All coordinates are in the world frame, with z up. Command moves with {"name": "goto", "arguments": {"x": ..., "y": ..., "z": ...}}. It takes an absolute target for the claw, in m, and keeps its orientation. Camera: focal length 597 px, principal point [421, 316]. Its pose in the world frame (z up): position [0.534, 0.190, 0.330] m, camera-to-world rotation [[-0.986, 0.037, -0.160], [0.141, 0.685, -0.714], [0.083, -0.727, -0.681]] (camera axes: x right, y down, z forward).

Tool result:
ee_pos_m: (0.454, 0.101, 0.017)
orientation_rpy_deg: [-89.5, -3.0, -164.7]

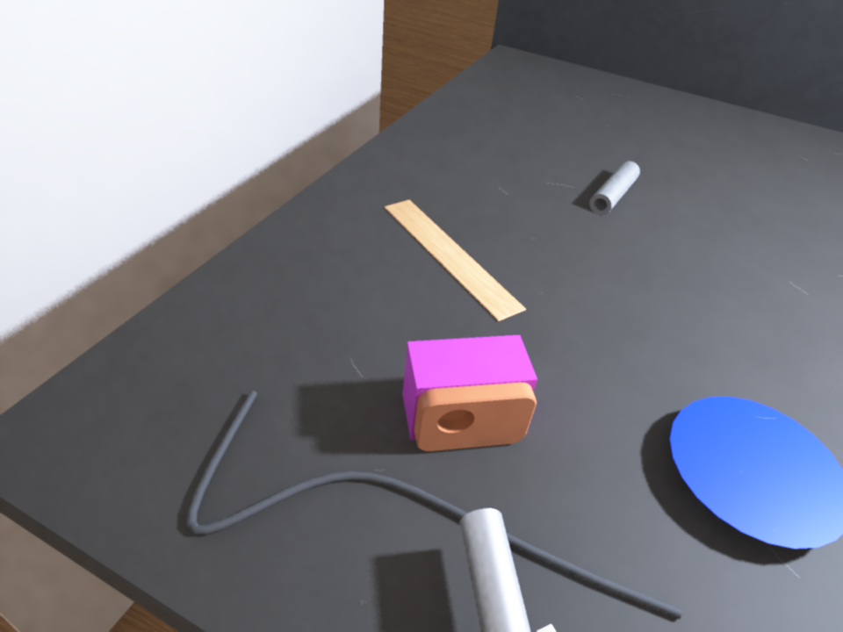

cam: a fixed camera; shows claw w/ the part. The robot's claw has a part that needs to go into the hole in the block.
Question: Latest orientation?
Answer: [-89.5, -3.0, -164.7]

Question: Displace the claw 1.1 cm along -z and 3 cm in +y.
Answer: {"name": "goto", "arguments": {"x": 0.454, "y": 0.131, "z": 0.006}}
